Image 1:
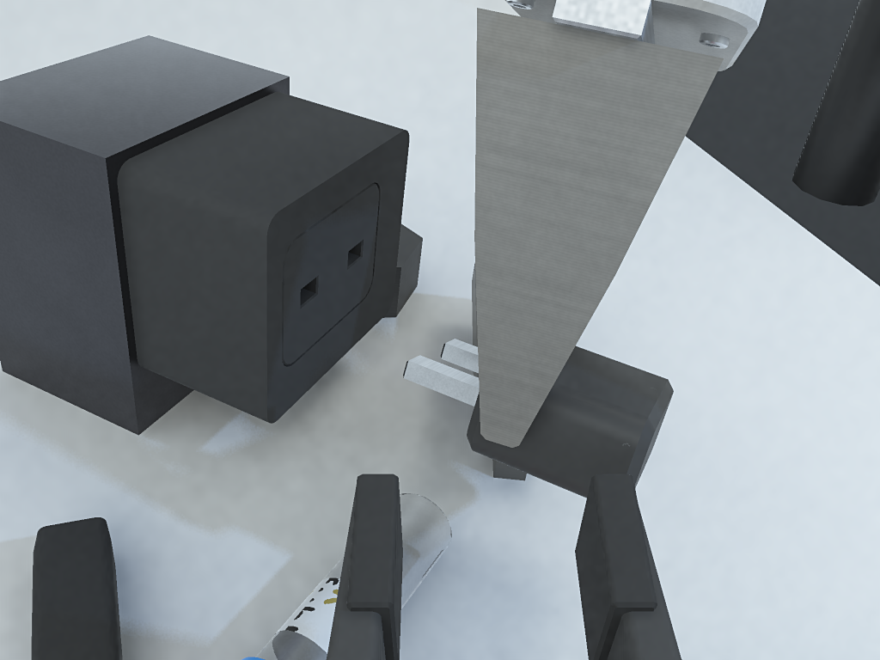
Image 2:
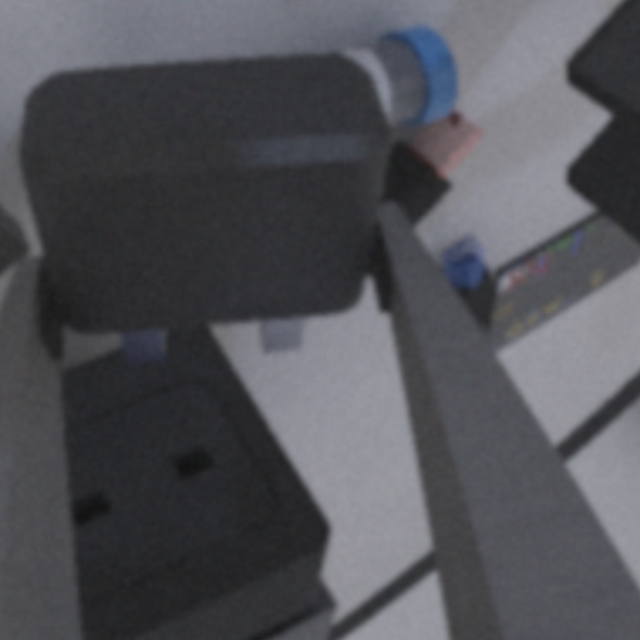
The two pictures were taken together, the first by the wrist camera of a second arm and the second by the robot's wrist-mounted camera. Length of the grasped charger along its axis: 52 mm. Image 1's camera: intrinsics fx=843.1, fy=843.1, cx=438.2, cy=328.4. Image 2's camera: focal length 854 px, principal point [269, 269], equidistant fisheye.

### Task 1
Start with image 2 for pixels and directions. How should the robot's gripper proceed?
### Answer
Turn the grasped charger 21° counterclockwise, as seen from its tail end. Move the grasped charger 16.1 mm left and 5.5 mm closer to the camera. Then guide it straight in.
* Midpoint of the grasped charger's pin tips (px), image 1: [429, 356]
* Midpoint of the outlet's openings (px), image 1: [333, 272]
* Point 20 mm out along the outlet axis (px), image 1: [403, 298]
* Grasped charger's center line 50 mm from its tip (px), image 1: [644, 439]
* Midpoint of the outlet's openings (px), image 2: [140, 485]
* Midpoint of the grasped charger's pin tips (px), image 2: [213, 348]
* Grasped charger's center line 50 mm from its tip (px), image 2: [202, 110]
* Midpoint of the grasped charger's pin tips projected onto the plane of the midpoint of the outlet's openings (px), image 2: [218, 448]
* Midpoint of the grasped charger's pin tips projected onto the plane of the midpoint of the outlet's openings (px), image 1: [295, 304]
